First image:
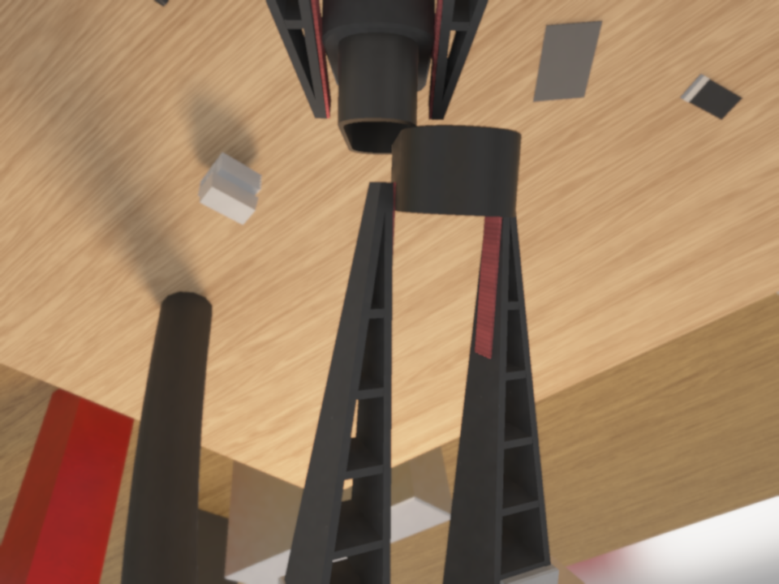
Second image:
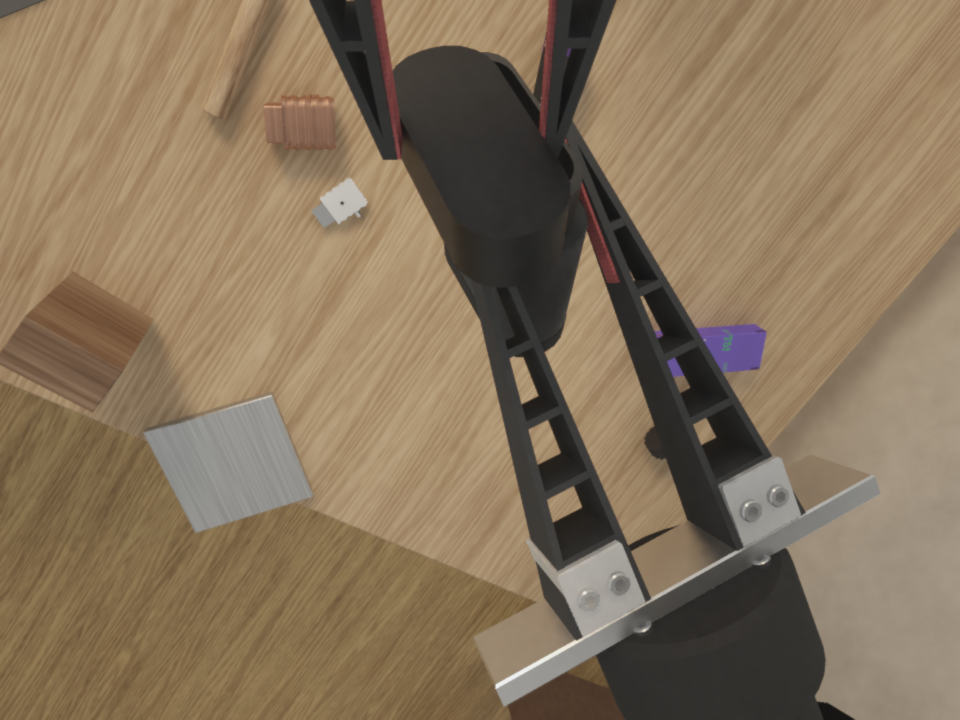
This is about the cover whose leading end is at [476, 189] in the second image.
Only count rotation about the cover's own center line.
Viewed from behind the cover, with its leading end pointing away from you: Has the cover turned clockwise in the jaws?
no
